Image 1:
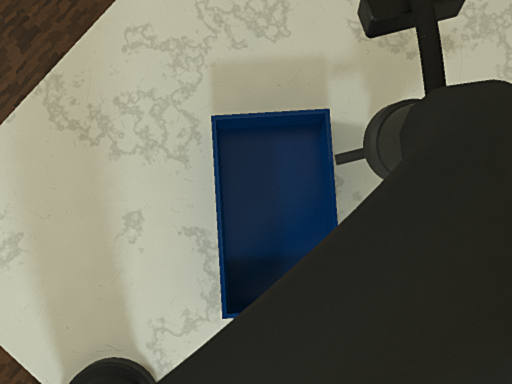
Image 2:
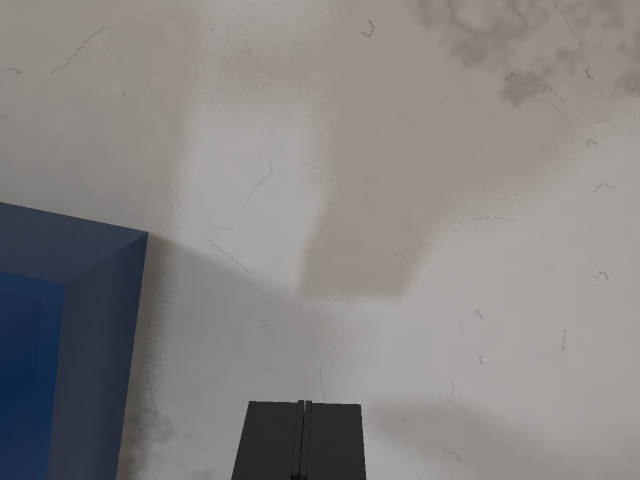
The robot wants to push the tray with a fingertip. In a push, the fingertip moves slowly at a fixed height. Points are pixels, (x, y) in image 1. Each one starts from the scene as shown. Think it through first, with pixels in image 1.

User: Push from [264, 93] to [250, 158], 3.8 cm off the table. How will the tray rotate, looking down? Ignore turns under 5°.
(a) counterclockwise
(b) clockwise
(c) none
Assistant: Center of mass: [275, 213]
Looking along the push, its line passes 3.3 cm right of the center of mass.
Pushing on the right turns it counterclockwise.
Answer: a

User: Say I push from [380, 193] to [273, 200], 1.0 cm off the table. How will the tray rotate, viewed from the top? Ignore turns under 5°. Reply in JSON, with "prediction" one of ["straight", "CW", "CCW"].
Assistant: Center of mass: [275, 213]
Looking along the push, its line passes 1.3 cm right of the center of mass.
Pushing on the right turns it counterclockwise.
Answer: {"prediction": "CCW"}

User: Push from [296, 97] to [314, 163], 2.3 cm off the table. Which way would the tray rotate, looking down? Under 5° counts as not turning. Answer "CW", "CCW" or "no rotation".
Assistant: Center of mass: [275, 213]
Looking along the push, its line passes 4.7 cm left of the center of mass.
Pushing on the left turns it clockwise.
Answer: CW

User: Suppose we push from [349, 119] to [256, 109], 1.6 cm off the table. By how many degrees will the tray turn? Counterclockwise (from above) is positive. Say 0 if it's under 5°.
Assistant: Center of mass: [275, 213]
Looking along the push, its line passes 9.6 cm right of the center of mass.
Pushing on the right turns it counterclockwise.
Answer: 35

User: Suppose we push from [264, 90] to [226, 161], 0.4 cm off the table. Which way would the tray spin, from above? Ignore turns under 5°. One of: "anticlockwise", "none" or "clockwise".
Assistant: Center of mass: [275, 213]
Looking along the push, its line passes 6.4 cm right of the center of mass.
Pushing on the right turns it counterclockwise.
Answer: anticlockwise
